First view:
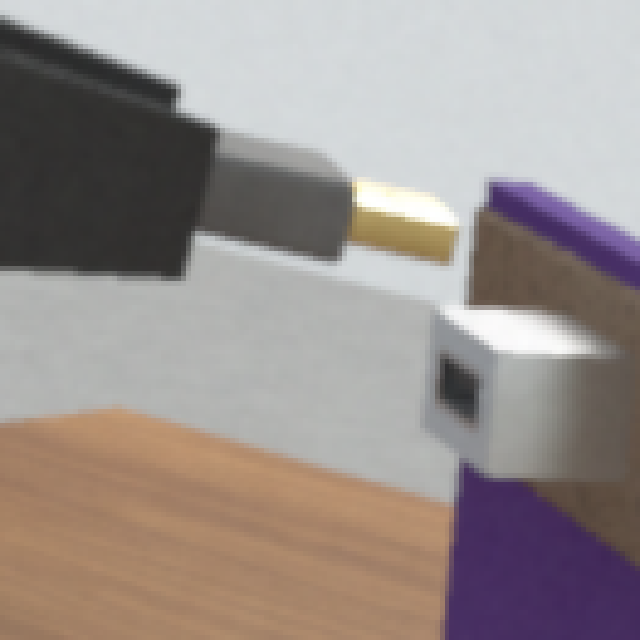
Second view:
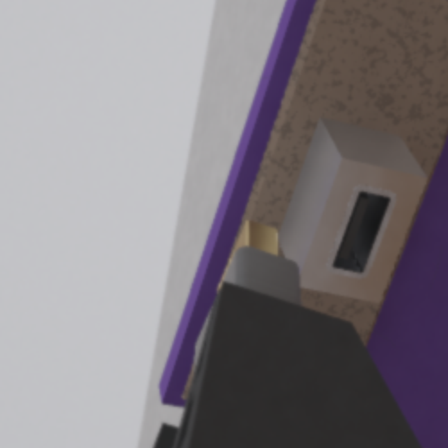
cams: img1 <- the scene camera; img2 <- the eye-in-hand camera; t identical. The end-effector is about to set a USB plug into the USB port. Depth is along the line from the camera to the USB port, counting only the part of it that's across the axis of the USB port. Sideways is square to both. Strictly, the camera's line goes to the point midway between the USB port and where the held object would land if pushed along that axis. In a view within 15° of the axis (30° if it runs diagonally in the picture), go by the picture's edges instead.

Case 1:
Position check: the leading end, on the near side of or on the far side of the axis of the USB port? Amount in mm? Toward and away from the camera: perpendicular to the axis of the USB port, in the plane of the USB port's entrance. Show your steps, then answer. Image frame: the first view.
The first view: leading end at (442, 232), USB port at (458, 389)
The second view: leading end at (247, 259), USB port at (361, 232)
Let g be the gap along the axis, d the offset away from the first view's camera, and s the offset downward in the first view
s ≈ -15.9 mm
In the first view it looks 2.2 mm out along the axis: 0.94 g + 0.34 d + 0.01 s = 2.2
In the second view it looks -3.7 mm out along the axis: 0.51 g + 0.73 d + 0.45 s = -3.7
Solving: g = 1.1 mm, d = 4.0 mm
=> far side, 4.0 mm
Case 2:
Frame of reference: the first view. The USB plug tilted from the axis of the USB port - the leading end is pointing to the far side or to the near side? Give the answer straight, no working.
near side
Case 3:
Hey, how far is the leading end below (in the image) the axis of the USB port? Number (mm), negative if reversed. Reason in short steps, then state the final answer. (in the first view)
Leading end at (442, 232), USB port at (458, 389)
Gap along the axis ≈ 0.8 mm
Pushed straight in, it lands at (449, 233)
Its miss has a component of 155.1 px toward the top of the picture
Scale that way ≈ 9.77 px/mm
Offset = 155.1 / 9.77 = 15.9 mm
=> -15.9
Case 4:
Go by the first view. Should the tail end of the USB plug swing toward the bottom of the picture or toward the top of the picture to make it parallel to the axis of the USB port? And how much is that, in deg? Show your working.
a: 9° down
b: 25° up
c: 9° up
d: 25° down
Leading end at (442, 232)
20 mm back along its center line: (259, 191)
If it were straight, that would be at (258, 220)
The difference has a component of 29.3 px toward the top of the picture
At about 9.72 px/mm, that's 29.3 / 9.72 = 3.0 mm
Its tail end leans asin(3.0 / 20) = 9° that way, so its leading end points toward the bottom of the picture
=> a
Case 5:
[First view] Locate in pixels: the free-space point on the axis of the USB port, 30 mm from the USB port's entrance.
(178, 372)
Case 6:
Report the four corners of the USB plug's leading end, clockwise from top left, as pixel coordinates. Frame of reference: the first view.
(433, 199), (462, 225), (451, 267), (422, 239)
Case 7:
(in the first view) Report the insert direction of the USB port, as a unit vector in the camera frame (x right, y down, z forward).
[0.99, 0.08, 0.14]
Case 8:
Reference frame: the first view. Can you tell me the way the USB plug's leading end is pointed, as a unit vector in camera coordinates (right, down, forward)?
[0.97, 0.22, 0.07]
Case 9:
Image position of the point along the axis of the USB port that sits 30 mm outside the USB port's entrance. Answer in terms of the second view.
(420, 349)
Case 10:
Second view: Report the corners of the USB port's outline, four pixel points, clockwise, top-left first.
(359, 190), (391, 197), (362, 273), (331, 267)
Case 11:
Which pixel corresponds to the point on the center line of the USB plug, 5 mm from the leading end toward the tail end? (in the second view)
(246, 278)
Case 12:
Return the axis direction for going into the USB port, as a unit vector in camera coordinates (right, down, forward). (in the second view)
[-0.15, -0.36, 0.92]
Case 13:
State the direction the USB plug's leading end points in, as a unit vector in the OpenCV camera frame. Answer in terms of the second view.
[0.00, -0.39, 0.92]
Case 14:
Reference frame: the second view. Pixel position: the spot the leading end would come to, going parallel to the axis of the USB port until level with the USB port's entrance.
(246, 256)
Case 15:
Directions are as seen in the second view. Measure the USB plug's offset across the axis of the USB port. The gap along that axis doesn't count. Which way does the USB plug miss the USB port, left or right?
left
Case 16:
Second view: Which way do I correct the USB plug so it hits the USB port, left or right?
right
